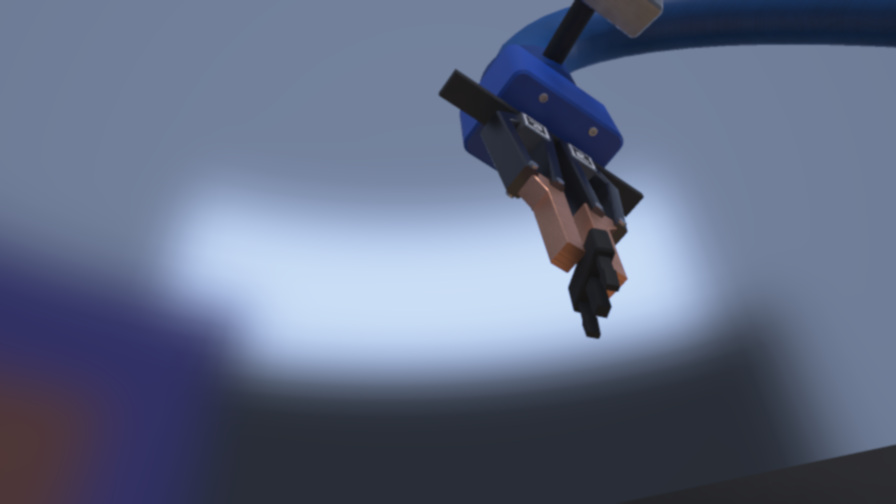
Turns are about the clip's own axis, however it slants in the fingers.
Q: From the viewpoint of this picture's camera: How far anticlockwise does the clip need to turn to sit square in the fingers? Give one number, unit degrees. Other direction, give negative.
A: -22
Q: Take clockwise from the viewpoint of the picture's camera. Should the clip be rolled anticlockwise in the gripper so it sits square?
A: No
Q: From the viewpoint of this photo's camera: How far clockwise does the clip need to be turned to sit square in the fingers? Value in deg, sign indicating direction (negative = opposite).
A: +22
